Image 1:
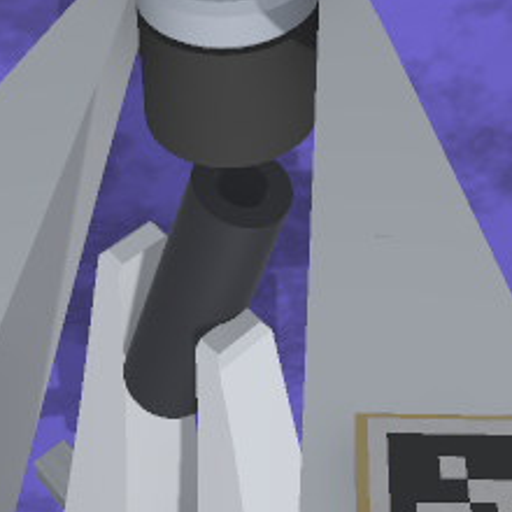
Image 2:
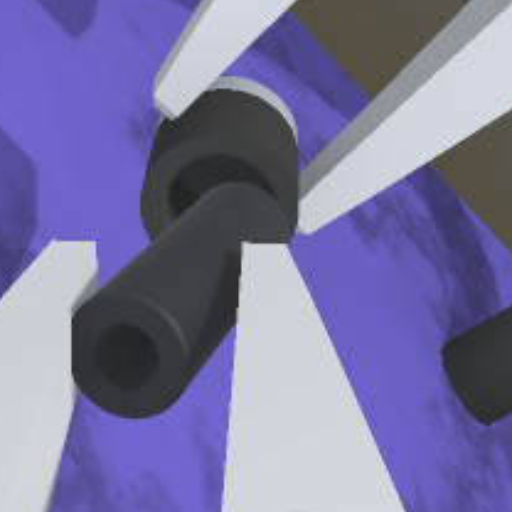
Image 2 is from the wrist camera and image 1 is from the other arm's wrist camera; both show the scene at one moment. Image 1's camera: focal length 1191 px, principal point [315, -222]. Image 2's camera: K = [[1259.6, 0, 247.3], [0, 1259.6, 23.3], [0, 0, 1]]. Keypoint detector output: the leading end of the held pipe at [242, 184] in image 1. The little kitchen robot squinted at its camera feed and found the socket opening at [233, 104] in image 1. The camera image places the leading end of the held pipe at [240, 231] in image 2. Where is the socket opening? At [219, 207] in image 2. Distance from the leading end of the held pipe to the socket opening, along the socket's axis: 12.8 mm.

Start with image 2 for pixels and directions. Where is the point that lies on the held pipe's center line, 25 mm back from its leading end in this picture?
[192, 283]
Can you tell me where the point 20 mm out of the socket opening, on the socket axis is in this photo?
[213, 263]
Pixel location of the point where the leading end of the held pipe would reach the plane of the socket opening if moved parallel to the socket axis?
[242, 197]
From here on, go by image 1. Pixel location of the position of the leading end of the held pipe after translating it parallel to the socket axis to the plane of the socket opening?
[240, 123]
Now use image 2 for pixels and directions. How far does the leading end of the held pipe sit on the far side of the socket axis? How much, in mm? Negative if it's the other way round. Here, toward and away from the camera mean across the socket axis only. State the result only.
-2.5
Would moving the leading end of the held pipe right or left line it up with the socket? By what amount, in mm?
4.0 mm left
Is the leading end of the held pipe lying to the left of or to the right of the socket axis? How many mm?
4.0 mm right
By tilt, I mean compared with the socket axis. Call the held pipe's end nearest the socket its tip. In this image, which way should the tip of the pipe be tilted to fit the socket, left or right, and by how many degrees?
Left, 15 degrees
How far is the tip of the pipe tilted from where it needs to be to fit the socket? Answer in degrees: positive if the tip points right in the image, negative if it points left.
+15°
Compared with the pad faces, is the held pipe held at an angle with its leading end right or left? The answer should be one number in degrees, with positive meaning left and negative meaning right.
-14
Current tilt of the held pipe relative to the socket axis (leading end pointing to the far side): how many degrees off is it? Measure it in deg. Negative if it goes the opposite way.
+8
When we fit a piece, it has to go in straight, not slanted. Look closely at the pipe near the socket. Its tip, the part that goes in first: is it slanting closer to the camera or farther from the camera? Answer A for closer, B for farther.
B
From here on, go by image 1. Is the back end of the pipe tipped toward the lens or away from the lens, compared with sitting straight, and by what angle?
Away from the lens, 5°
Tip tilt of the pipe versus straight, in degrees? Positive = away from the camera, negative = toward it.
-5°
